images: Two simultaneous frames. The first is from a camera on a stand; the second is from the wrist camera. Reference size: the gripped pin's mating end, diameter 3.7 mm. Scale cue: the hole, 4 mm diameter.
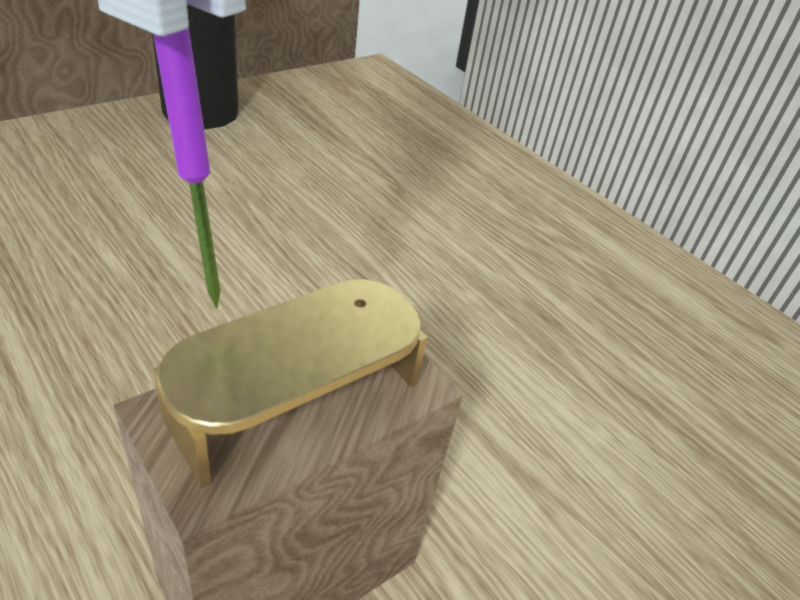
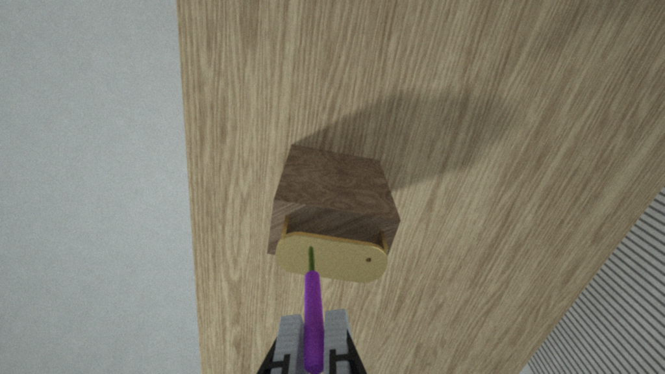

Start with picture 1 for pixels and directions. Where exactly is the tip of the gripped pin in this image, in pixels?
(216, 308)
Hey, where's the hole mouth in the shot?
(360, 303)
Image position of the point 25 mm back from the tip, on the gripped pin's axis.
(203, 227)
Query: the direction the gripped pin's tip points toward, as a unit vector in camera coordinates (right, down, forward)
[0.01, 0.88, 0.47]
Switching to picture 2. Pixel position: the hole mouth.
(368, 259)
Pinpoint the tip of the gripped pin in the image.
(310, 246)
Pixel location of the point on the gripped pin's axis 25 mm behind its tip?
(311, 263)
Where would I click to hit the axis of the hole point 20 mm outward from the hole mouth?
(371, 280)
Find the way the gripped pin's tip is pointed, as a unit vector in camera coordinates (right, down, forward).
[-0.08, -0.23, 0.97]
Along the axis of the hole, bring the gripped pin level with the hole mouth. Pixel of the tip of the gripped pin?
(311, 238)
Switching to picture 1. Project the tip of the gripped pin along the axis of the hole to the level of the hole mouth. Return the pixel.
(218, 327)
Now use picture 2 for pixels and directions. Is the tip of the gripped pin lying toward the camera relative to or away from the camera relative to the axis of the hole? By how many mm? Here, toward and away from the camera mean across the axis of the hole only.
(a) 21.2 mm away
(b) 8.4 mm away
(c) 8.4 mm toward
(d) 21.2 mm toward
d
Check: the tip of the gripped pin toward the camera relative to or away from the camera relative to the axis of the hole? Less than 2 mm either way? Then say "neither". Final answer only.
toward
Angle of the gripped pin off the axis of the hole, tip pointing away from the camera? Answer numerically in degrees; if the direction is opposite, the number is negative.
+15
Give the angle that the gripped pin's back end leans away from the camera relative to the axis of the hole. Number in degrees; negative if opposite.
-15
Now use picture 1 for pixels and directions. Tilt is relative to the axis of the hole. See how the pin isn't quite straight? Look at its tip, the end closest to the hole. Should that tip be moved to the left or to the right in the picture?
Left
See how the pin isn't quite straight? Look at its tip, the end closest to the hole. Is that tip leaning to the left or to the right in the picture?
Right
